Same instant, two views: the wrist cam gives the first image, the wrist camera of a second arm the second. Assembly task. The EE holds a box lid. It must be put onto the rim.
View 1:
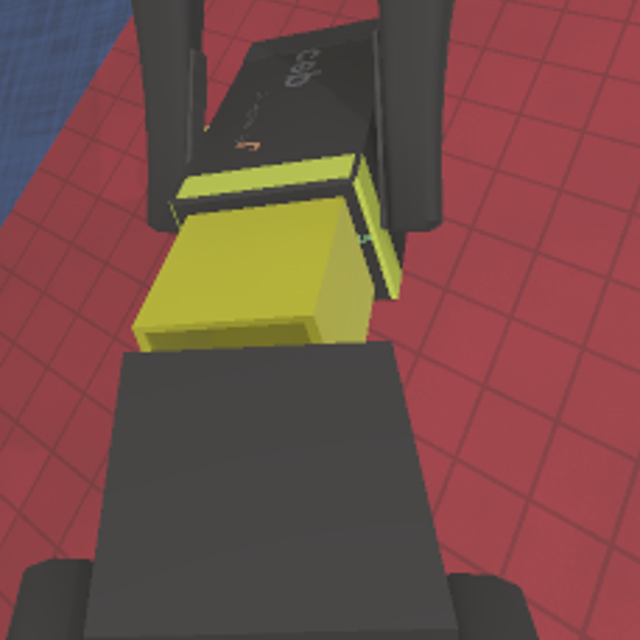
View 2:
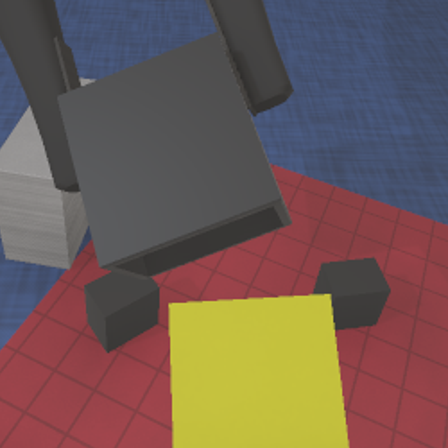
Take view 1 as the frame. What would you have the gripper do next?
Swing the box lid's rear end 15° left and 4° away from the camera, pivoting on its leading end. Roll it 15° counterclockwise, as seen from its rear end. Move the box lid 4 mm left and 5 mm away from the camera. Then slide it straight on.

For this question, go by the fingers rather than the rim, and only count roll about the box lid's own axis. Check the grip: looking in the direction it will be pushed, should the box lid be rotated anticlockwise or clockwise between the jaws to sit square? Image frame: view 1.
It should be rotated clockwise between the jaws.

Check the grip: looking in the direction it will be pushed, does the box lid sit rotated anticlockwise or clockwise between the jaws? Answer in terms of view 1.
It sits rotated anticlockwise between the jaws.
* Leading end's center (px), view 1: (261, 416)
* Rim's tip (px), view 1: (239, 373)
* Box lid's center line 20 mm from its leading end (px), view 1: (271, 622)
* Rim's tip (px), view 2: (244, 301)
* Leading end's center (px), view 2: (205, 244)
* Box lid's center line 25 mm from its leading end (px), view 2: (157, 97)
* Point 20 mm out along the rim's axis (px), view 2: (234, 168)
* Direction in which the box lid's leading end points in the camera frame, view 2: [0.31, 0.87, -0.38]
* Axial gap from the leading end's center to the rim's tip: 8 mm
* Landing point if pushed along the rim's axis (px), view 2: (208, 303)
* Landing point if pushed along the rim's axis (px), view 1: (279, 356)

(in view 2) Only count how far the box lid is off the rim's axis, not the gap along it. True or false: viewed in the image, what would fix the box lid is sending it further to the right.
True

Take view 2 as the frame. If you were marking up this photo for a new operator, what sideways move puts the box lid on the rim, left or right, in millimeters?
Right, 5 mm
